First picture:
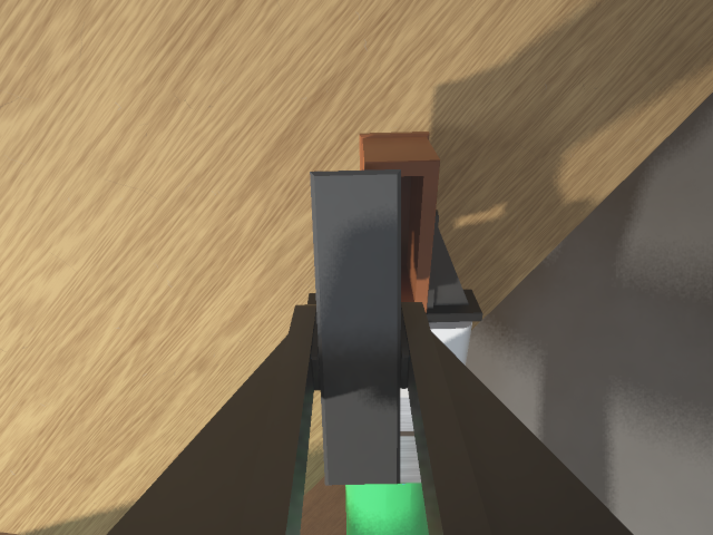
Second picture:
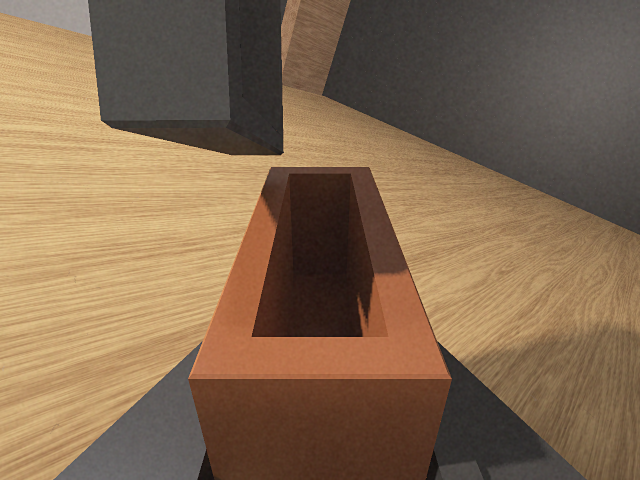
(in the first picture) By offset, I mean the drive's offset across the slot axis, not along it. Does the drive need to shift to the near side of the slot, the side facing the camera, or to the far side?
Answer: far
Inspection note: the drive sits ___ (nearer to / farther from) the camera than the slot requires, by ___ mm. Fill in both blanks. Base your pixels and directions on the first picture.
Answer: Nearer to, 8.9 mm
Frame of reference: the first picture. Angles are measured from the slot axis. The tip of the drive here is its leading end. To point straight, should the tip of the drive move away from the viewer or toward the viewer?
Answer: toward
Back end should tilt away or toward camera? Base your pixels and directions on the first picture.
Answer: away
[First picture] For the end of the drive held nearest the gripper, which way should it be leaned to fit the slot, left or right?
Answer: left
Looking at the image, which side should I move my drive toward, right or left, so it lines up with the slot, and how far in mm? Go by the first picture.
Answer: Right, 17.7 mm
